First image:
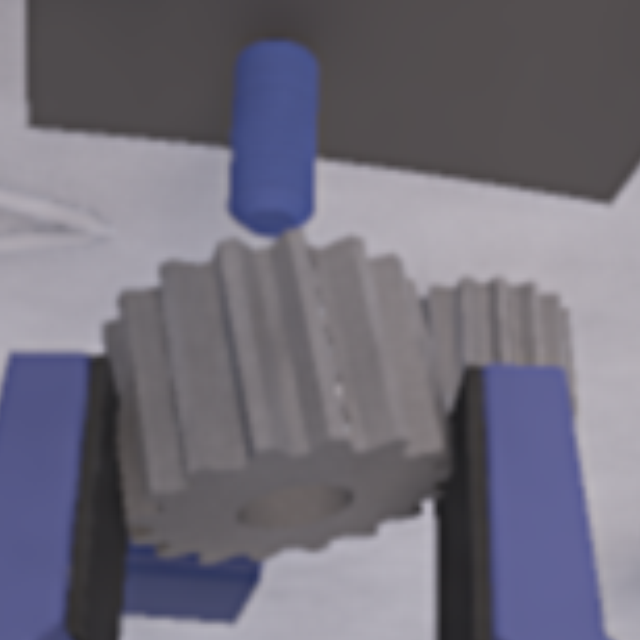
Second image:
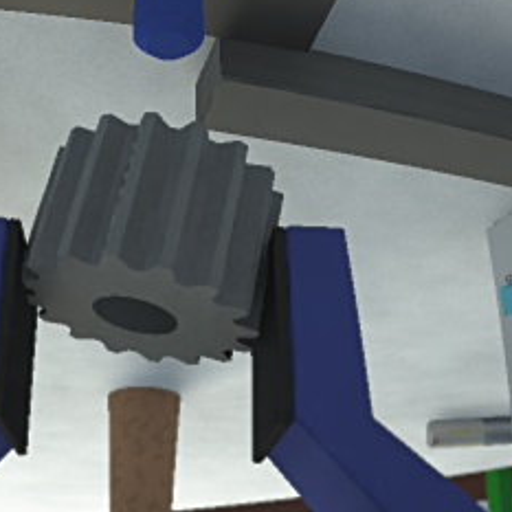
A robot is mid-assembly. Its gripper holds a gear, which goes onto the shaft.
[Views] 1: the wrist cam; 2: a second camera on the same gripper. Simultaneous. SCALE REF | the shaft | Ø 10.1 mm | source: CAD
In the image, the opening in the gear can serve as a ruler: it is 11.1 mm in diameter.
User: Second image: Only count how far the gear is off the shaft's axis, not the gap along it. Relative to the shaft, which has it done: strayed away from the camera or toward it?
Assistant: away
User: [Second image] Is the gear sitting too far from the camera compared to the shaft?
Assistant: Yes
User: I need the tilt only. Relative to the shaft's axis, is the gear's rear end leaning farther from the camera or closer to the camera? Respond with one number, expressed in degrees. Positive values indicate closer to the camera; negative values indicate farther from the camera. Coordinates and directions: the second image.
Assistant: 1
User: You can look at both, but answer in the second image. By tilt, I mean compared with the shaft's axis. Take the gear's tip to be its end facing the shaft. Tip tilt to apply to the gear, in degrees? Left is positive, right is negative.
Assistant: +11°
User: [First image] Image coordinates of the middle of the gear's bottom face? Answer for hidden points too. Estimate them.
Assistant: [259, 318]
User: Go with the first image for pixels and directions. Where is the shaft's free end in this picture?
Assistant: [270, 224]
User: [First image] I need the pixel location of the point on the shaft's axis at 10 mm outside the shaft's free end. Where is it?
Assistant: [267, 300]
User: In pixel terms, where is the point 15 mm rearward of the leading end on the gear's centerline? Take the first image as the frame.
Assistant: [285, 457]
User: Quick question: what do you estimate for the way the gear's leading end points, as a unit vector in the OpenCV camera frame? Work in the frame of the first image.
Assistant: [-0.16, -0.92, 0.35]
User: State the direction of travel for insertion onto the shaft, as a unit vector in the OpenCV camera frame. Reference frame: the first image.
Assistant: [0.04, -0.93, 0.36]
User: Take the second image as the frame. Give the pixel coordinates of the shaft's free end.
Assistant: [168, 46]
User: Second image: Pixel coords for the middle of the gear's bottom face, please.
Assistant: [168, 183]
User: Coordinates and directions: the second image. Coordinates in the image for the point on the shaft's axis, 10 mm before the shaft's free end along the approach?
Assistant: [167, 103]
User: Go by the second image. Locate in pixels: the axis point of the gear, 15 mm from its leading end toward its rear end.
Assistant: [144, 280]
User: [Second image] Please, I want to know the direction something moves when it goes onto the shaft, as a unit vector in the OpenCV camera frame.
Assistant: [0.04, -0.92, 0.39]
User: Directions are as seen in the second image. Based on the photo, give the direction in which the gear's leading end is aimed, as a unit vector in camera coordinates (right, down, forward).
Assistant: [0.23, -0.89, 0.39]
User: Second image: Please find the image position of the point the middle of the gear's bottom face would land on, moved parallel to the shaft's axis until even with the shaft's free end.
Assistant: [170, 85]
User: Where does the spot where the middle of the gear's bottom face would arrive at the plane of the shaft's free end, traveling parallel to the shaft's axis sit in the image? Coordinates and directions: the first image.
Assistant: [265, 178]
